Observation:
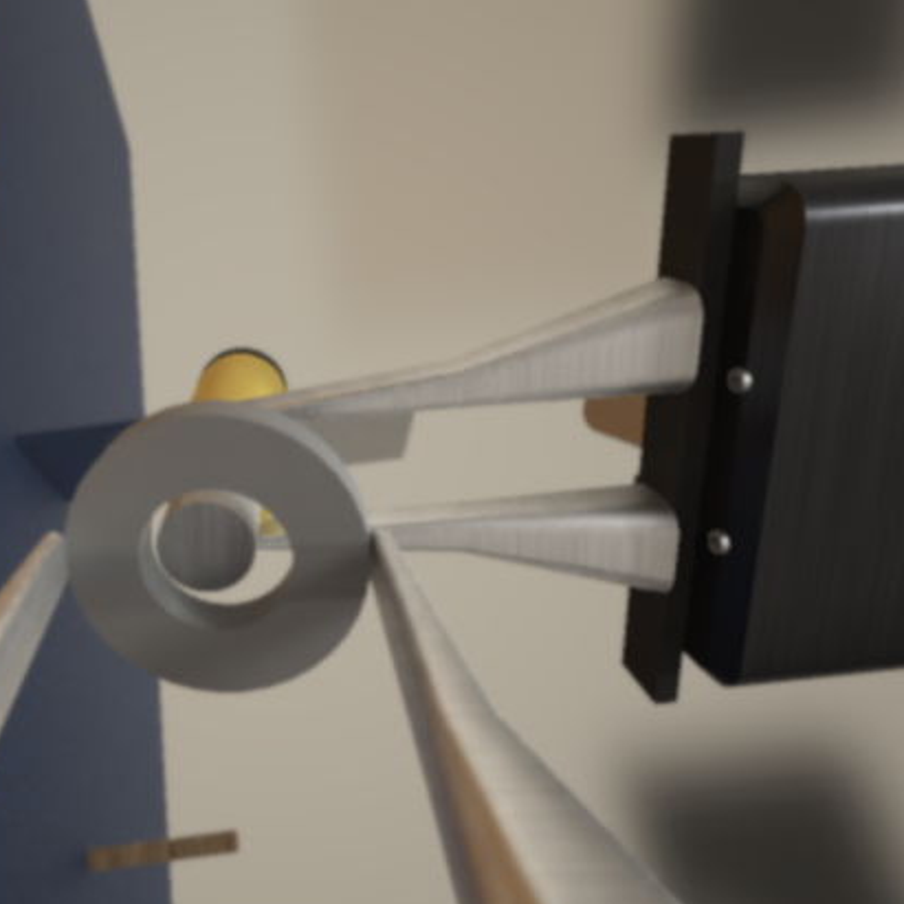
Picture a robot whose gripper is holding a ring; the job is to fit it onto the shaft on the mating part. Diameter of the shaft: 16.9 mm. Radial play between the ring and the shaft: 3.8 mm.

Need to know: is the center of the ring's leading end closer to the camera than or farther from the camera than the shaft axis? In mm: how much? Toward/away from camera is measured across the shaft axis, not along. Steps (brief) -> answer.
Leading end at (223, 538), shaft at (205, 548)
Gap along the axis ≈ 1.6 mm
Pushed straight on, it lands at (223, 534)
Its miss has a component of 17.0 px closer to the camera
Scale that way ≈ 5.34 px/mm
Offset = 17.0 / 5.34 = 3.2 mm
Answer: closer, 3.2 mm
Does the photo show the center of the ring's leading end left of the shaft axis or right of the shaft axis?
right
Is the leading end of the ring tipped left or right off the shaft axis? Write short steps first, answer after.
Leading end at (223, 538)
10 mm back along its center line: (213, 567)
If it were straight, that would be at (217, 568)
The difference has a component of 3.9 px left
At about 6.48 px/mm, that's 3.9 / 6.48 = 0.6 mm
Its tail end leans asin(0.6 / 10) = 3° that way, so its leading end points right
Answer: right
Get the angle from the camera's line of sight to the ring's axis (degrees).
28°
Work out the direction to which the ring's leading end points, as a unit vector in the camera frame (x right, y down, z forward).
[0.08, -0.31, 0.95]
